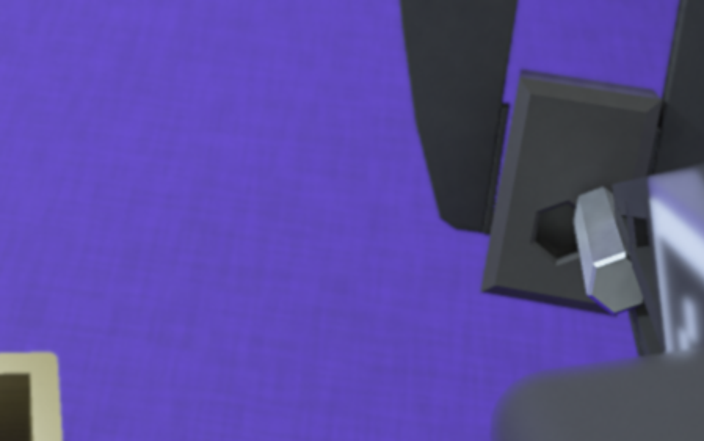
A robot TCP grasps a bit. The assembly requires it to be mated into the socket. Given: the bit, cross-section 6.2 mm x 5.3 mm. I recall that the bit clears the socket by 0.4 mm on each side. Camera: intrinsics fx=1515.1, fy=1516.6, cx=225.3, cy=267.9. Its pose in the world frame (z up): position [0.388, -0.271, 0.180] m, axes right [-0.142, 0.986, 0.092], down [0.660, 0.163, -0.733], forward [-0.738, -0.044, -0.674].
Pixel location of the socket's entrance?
(562, 232)

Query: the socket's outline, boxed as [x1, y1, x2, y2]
[535, 205, 589, 259]

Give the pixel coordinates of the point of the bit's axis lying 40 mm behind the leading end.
(617, 278)

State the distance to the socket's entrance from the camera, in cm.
19.1 cm

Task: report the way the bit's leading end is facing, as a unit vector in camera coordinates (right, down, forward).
[0.19, -0.19, 0.96]

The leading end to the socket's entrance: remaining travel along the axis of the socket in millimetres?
Unclear from nearly end-on: roughly 0 to 10 mm. A side view would help.

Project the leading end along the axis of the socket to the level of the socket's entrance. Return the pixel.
(598, 208)

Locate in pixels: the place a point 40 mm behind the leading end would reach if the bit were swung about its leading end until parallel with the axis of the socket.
(615, 281)

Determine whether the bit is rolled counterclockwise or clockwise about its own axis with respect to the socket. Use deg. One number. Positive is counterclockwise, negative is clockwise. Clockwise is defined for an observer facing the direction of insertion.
1

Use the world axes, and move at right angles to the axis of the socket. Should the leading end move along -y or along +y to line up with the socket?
-y

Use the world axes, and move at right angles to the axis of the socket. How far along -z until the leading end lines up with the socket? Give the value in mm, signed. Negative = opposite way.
3.5

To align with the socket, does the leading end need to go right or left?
Left

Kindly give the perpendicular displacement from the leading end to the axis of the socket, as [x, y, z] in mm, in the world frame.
[1.5, -3.5, -3.5]

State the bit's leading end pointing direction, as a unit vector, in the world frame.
[-0.87, 0.12, -0.49]

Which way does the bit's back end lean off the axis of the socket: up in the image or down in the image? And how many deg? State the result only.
0 degrees

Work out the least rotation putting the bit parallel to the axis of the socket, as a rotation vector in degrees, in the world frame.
[0, 0, 0]

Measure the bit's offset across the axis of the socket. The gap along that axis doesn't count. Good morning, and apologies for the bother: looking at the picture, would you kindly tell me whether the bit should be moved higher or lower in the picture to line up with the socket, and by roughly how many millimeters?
Lower, by 3.2 mm

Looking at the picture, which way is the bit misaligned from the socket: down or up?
Up
